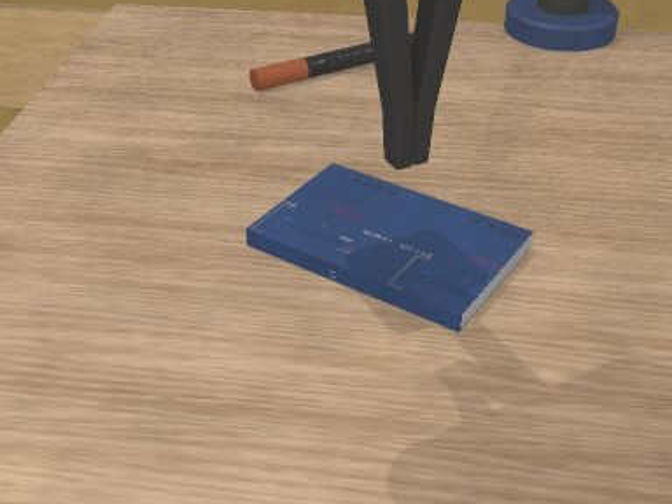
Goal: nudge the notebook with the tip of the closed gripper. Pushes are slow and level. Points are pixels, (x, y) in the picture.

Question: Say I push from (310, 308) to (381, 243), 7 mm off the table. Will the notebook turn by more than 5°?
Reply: No
